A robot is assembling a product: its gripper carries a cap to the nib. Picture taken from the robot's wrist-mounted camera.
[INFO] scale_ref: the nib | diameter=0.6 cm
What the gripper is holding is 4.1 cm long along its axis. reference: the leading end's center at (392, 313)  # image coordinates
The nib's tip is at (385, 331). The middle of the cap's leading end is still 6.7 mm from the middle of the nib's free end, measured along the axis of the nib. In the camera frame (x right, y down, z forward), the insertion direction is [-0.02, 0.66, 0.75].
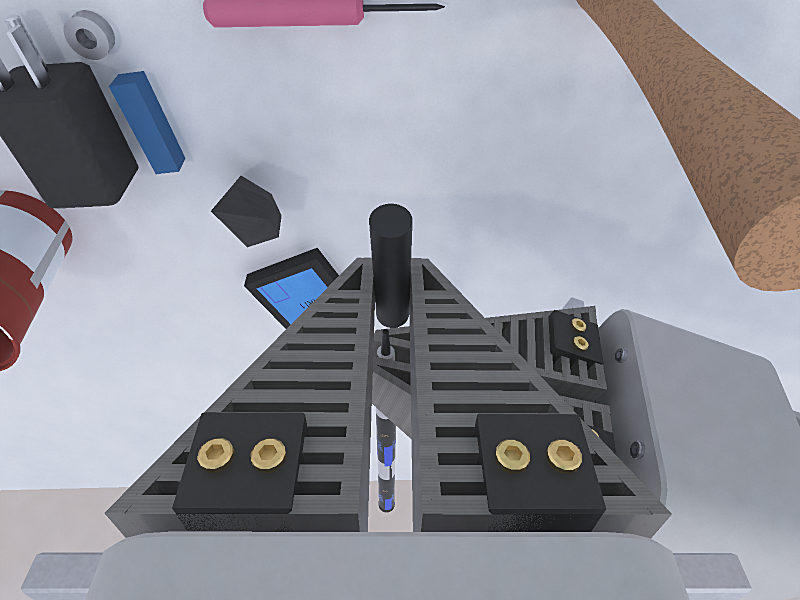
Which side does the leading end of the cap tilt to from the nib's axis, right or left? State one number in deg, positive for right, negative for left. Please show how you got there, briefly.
Leading end at (392, 313)
30 mm back along its center line: (391, 251)
If it were straight, that would be at (393, 232)
The difference has a component of 2.2 px left
At about 4.24 px/mm, that's 2.2 / 4.24 = 0.5 mm
Its rear end leans asin(0.5 / 30) = 1° that way, so its leading end points right
So: 1

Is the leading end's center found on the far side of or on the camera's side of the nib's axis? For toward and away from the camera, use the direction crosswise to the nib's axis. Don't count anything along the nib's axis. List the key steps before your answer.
Leading end at (392, 313), nib at (385, 331)
Gap along the axis ≈ 6.7 mm
Pushed straight on, it lands at (392, 328)
Its miss has a component of 2.7 px away from the camera
Scale that way ≈ 2.71 px/mm
Offset = 2.7 / 2.71 = 1.0 mm
So: far side

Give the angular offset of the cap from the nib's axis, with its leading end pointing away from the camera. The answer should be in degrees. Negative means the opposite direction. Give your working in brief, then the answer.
Leading end at (392, 313)
30 mm back along its center line: (391, 251)
If it were straight, that would be at (393, 232)
The difference has a component of 16.7 px towards the camera
At about 2.86 px/mm, that's 16.7 / 2.86 = 5.8 mm
Its rear end leans asin(5.8 / 30) = 11° that way, so its leading end points away from the camera
So: 11
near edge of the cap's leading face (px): (392, 328)
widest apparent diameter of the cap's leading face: 33 px
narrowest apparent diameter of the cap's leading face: 29 px
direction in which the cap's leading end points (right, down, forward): [0.00, 0.51, 0.86]
